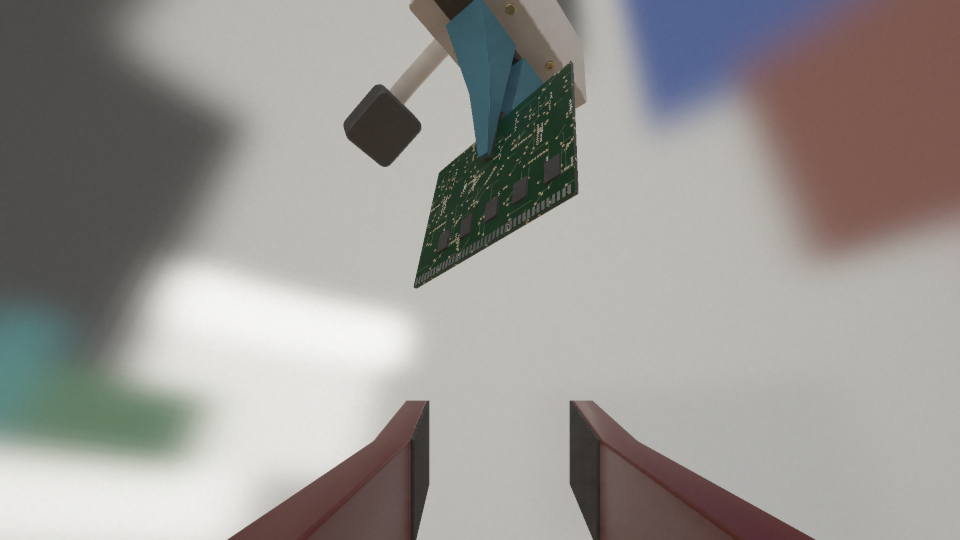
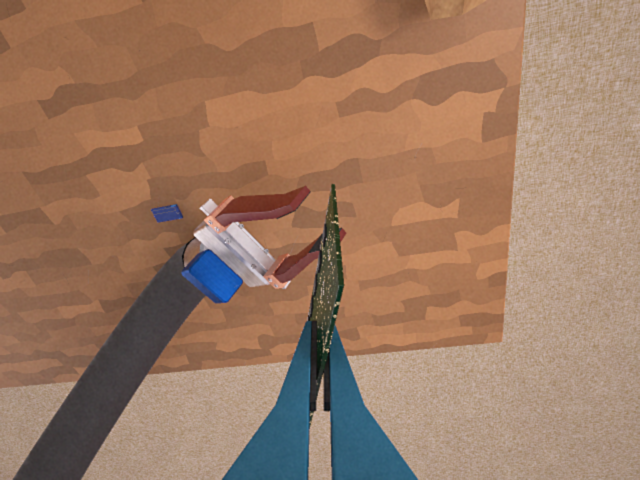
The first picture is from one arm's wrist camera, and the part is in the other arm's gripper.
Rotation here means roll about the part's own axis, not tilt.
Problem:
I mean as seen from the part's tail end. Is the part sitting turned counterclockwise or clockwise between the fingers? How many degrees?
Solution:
8.4° clockwise
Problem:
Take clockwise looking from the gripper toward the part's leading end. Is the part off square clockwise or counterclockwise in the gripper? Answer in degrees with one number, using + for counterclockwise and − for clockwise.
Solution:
-8.4
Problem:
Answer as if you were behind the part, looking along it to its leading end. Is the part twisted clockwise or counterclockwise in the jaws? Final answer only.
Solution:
Clockwise
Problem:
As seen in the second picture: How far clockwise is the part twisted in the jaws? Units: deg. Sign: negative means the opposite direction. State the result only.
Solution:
8.4
